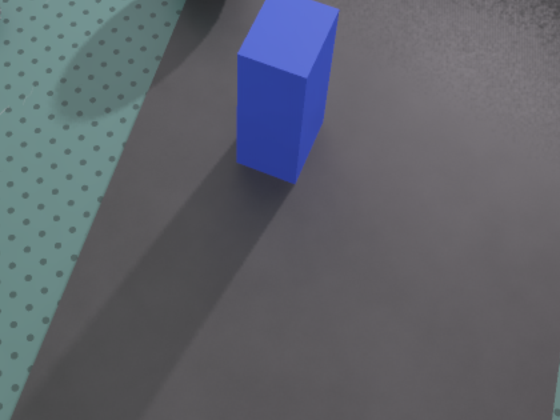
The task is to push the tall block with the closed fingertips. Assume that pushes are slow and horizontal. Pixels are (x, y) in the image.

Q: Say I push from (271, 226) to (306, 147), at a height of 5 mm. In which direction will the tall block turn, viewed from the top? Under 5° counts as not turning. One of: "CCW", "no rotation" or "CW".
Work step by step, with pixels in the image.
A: In the image, it goes mostly up.
The center of mass is at (284, 91). Projected to the push's height, it's at (280, 136).
The push's line passes right of the center of mass.
Pushing up, right of the center of mass, turns it counterclockwise.
Answer: CCW
